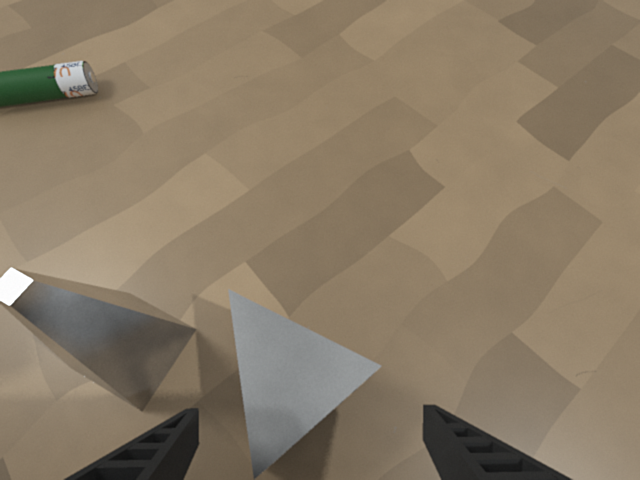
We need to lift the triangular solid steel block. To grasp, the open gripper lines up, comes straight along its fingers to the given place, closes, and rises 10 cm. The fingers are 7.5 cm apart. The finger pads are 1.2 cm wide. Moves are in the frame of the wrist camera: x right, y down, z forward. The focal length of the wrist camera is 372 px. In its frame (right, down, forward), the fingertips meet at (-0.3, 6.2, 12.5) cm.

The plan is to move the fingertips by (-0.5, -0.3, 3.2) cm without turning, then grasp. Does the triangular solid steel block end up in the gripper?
Yes
